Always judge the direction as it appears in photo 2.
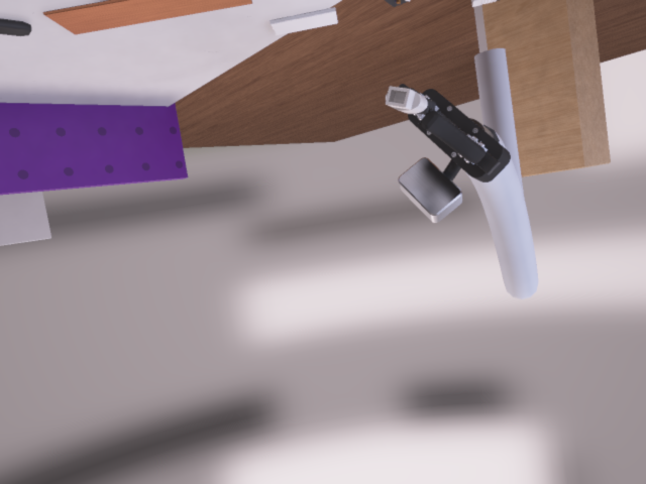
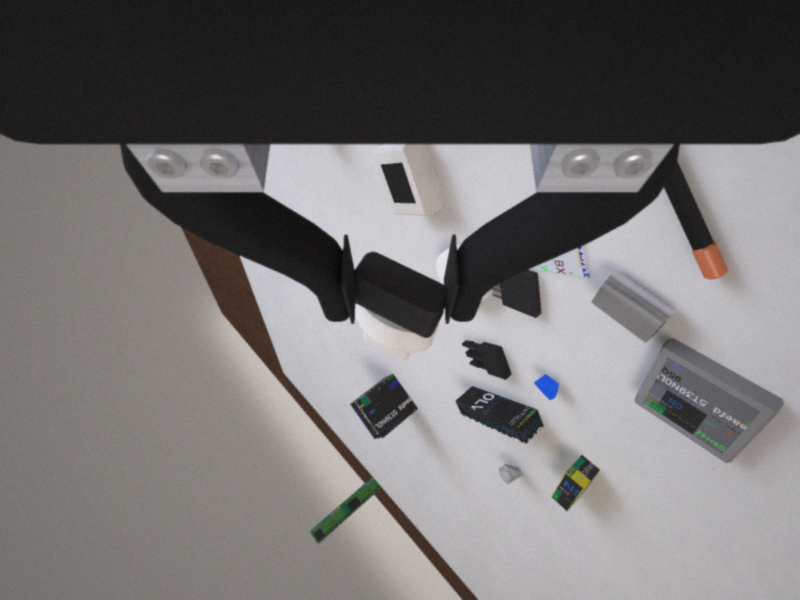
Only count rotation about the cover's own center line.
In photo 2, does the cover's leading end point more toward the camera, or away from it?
away
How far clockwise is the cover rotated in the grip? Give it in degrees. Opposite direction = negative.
27
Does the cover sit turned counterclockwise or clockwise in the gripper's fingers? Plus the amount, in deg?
clockwise, 27°
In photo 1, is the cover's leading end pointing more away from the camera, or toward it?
toward
